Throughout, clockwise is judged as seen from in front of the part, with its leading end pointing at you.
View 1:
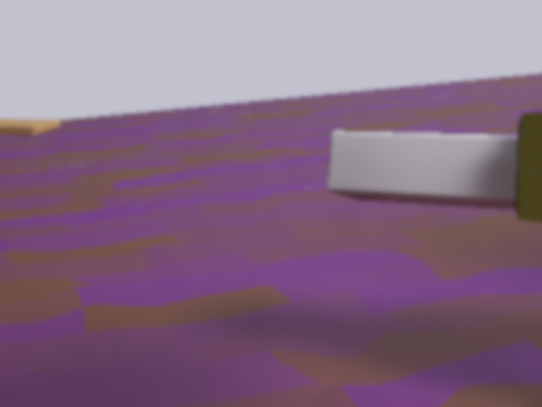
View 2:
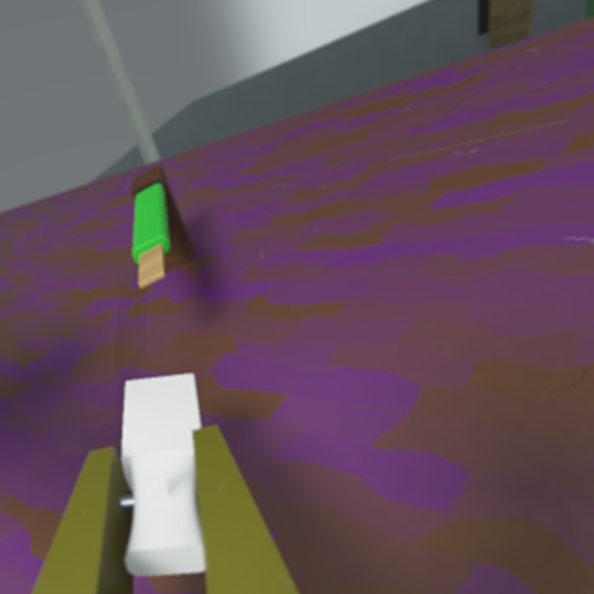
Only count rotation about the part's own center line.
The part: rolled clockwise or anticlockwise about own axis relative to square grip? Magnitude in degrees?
7° anticlockwise
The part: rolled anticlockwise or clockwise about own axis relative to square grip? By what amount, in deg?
7° anticlockwise
